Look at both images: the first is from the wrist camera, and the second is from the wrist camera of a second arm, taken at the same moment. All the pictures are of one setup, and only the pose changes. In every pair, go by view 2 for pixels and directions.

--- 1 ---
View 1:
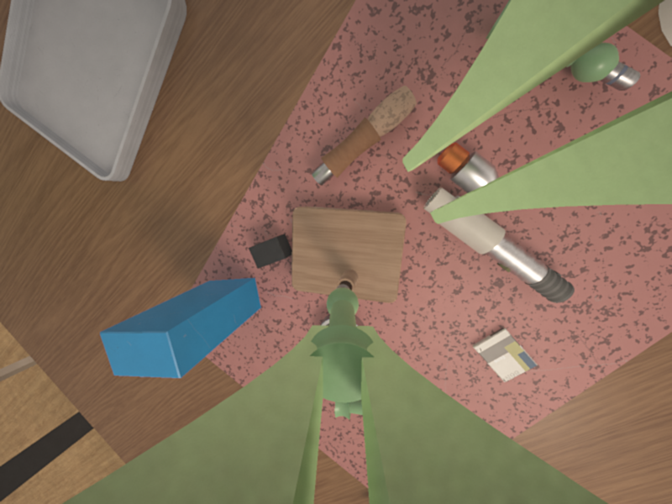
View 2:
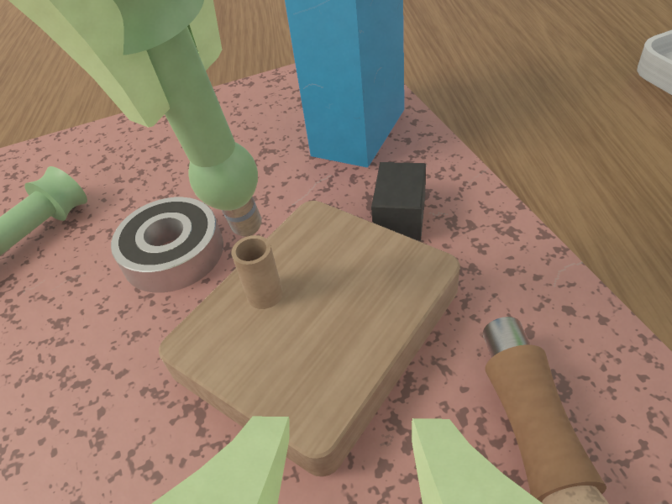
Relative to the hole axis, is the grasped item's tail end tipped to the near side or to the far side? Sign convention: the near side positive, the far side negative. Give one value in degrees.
9
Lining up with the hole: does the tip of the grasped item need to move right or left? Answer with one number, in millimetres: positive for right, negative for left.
-1.0
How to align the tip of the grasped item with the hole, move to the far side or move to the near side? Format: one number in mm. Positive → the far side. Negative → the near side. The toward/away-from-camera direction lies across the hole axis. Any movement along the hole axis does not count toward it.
1.3

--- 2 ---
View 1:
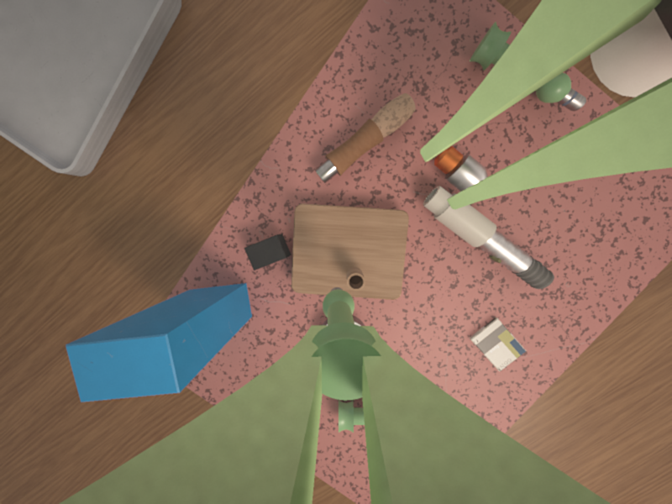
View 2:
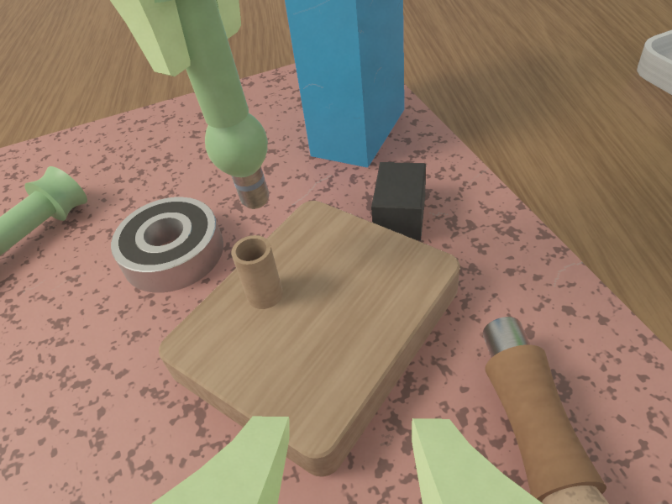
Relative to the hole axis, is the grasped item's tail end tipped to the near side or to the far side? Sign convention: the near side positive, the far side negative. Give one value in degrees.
2
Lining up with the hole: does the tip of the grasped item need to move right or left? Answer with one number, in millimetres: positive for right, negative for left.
-5.2
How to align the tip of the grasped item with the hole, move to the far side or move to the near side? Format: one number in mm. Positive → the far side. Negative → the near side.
-11.4
